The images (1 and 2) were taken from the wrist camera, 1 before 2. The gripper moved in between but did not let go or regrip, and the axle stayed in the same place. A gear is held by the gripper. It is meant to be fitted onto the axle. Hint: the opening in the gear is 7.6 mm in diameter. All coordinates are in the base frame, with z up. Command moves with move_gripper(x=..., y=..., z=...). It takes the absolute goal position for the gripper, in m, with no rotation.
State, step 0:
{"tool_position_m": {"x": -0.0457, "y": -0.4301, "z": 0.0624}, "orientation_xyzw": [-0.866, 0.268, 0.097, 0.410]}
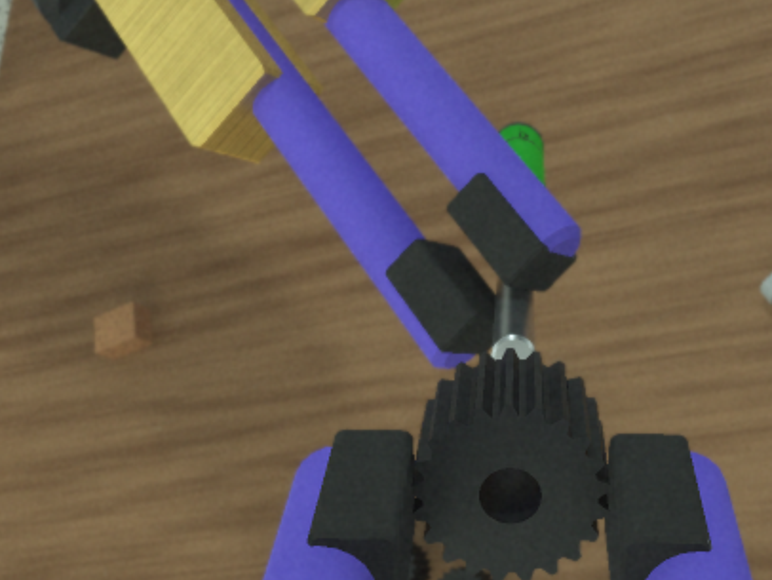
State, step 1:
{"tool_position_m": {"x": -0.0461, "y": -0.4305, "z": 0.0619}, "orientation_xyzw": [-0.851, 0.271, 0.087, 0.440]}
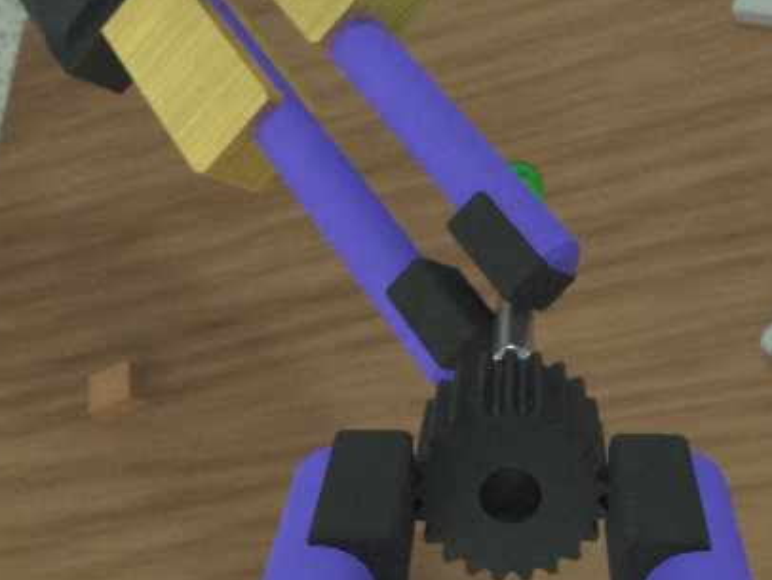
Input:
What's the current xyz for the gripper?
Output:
{"x": -0.0461, "y": -0.4305, "z": 0.0619}
